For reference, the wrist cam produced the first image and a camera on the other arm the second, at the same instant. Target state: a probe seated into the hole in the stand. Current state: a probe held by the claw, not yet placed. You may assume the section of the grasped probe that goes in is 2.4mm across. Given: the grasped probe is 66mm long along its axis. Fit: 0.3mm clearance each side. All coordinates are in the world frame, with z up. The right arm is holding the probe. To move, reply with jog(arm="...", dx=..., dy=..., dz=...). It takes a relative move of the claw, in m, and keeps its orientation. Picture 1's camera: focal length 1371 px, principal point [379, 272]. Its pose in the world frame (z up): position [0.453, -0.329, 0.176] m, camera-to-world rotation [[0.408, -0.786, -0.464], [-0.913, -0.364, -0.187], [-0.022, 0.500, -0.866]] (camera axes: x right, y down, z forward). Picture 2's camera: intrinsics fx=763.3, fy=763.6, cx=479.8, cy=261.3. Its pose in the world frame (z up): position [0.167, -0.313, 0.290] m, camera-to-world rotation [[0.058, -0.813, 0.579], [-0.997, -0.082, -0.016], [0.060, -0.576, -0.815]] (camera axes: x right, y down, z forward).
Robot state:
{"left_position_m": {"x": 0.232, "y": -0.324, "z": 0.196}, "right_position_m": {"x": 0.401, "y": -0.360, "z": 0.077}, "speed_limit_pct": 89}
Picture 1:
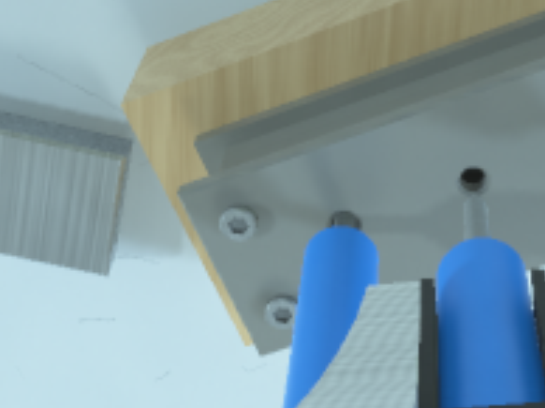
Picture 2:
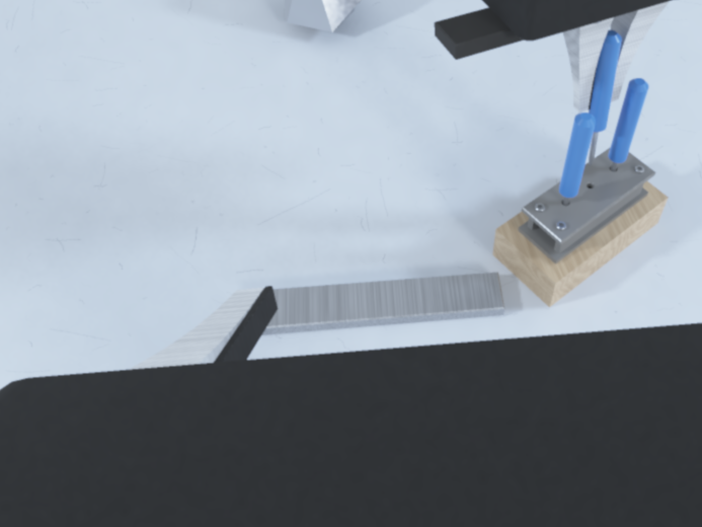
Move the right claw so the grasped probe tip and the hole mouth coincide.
jog(arm="right", dx=-0.003, dy=-0.002, dz=-0.010)
